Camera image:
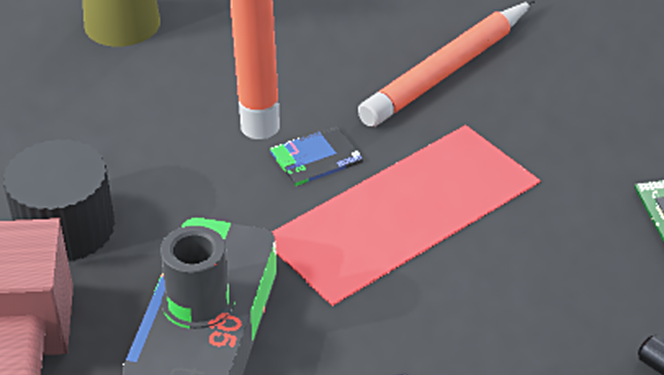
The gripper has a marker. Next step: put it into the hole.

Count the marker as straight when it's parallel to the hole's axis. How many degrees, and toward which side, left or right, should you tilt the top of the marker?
2 degrees, right

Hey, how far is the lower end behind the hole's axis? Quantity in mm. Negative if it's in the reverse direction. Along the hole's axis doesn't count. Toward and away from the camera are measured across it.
-12.2

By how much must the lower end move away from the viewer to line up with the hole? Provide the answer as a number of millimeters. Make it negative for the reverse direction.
12.2

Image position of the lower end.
[260, 129]

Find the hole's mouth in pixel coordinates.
[193, 247]

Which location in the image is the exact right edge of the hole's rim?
[213, 246]

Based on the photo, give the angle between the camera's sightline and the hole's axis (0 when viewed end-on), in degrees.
44 deg

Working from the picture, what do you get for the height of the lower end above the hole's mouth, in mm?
61.4 mm

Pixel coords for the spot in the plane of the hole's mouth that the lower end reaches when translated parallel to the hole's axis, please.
[265, 268]
